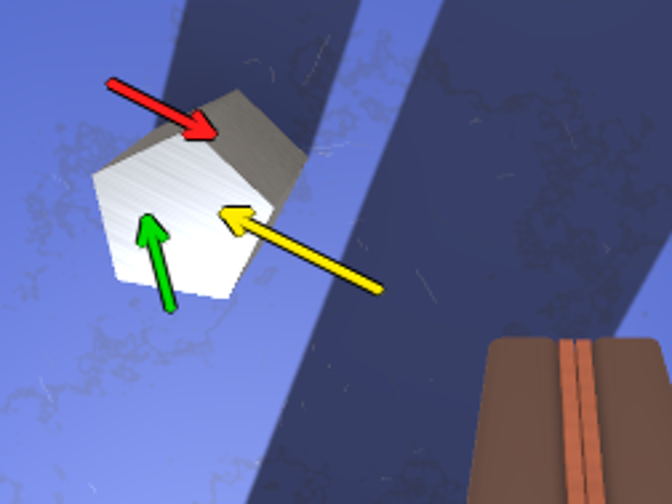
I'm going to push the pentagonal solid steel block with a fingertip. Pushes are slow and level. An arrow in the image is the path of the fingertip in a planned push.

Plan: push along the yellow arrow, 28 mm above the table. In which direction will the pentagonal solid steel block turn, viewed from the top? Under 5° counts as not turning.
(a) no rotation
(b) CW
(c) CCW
a
